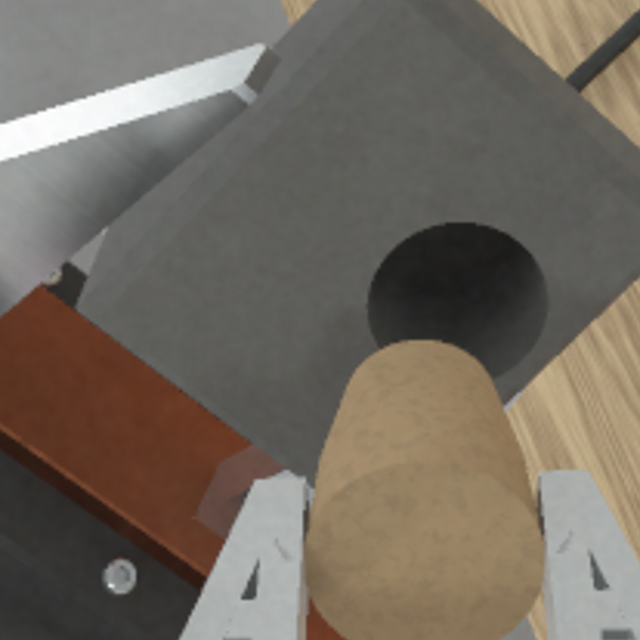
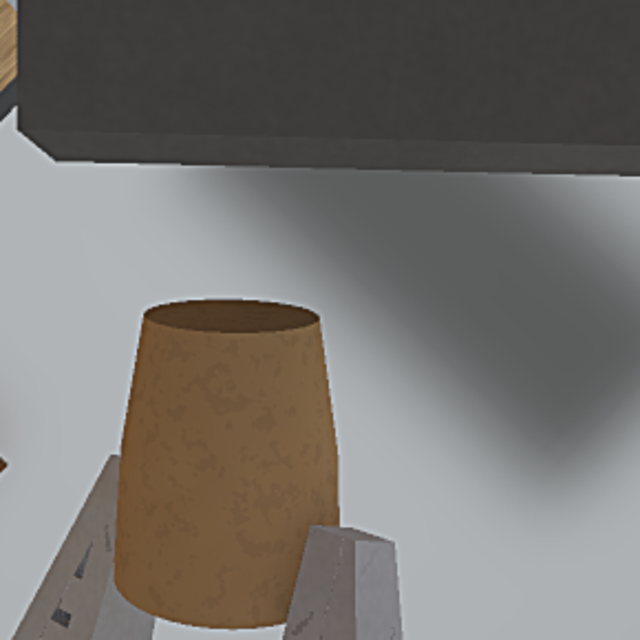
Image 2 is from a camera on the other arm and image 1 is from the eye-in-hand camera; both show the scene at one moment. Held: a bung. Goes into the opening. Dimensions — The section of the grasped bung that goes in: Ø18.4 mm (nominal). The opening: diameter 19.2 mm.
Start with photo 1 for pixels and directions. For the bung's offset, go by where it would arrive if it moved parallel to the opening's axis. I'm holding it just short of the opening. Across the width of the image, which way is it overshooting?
To the left.

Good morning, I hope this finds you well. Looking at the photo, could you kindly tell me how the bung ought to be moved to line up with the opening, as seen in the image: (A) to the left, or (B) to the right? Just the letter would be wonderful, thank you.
B

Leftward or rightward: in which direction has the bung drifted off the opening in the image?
Leftward

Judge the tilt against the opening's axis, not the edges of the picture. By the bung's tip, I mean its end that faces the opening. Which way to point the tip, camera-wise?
Away from the camera.

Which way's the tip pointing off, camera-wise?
Toward the camera.

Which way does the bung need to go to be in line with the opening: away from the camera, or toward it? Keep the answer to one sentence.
It needs to go toward the camera.

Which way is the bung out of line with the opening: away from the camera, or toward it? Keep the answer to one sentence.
It is out of line away from the camera.

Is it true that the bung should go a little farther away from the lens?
No

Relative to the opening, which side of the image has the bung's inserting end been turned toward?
Right

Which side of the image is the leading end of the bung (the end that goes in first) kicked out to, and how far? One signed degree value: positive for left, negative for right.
-3°
